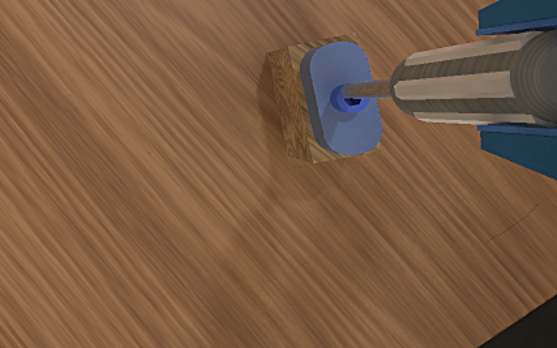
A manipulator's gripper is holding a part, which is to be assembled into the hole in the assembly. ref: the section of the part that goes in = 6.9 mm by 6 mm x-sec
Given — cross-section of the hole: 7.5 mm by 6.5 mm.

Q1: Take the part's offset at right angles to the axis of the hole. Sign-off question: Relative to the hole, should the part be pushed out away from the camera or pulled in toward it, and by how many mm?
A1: Out away from the camera, 3.3 mm
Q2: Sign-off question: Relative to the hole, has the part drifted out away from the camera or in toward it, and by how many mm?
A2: In toward the camera, 3.3 mm
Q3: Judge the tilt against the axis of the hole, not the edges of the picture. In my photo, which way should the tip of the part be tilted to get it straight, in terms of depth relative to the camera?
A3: Toward the camera
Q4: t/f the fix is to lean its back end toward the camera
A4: false
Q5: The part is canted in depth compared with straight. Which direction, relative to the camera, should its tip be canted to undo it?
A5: Toward the camera
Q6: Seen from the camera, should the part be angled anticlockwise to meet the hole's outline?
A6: Yes
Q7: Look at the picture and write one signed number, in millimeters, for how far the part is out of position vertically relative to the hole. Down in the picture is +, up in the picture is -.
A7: -3.0 mm
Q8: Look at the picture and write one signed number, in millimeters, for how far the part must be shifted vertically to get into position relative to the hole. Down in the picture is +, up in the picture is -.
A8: +3.0 mm
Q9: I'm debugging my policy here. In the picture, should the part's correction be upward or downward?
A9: Downward
